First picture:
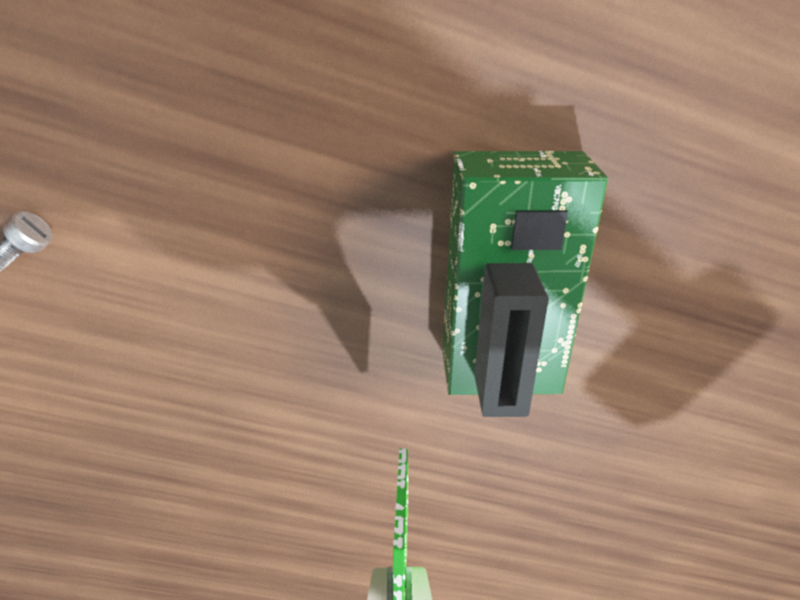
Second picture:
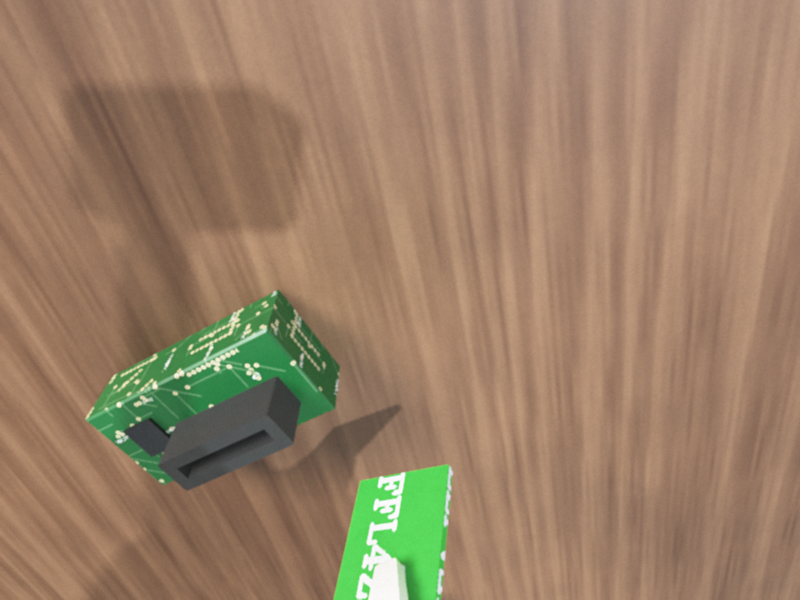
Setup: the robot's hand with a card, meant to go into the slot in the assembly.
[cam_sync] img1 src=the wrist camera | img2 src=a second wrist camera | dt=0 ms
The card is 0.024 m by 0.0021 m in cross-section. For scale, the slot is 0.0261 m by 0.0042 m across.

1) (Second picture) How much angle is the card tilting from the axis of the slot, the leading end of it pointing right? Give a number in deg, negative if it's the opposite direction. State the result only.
8
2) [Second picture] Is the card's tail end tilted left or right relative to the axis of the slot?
Left
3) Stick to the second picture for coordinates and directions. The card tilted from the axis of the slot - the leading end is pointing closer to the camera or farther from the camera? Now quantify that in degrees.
Closer, 11°
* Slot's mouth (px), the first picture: (513, 360)
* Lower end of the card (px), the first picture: (403, 490)
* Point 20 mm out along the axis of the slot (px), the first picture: (533, 428)
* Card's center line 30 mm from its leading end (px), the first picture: (398, 592)
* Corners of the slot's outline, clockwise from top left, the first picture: (510, 309), (530, 309), (516, 406), (497, 406)
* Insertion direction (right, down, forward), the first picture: [-0.02, -0.53, 0.85]
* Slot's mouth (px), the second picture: (225, 454)
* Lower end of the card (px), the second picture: (405, 474)
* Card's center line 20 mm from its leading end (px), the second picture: (391, 558)
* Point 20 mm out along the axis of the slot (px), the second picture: (201, 528)
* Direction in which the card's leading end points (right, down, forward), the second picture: [0.15, -0.65, 0.74]
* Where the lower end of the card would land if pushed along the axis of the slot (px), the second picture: (404, 460)
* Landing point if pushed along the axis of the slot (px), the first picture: (402, 476)
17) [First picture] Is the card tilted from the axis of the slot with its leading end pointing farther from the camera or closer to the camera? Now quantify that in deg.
Farther, 13°
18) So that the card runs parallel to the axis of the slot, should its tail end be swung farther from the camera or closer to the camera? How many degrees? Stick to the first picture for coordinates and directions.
Farther, 13°
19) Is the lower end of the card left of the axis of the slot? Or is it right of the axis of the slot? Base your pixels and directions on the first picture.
Left
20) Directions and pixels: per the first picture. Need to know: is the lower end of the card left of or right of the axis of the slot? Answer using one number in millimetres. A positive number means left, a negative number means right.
28.7
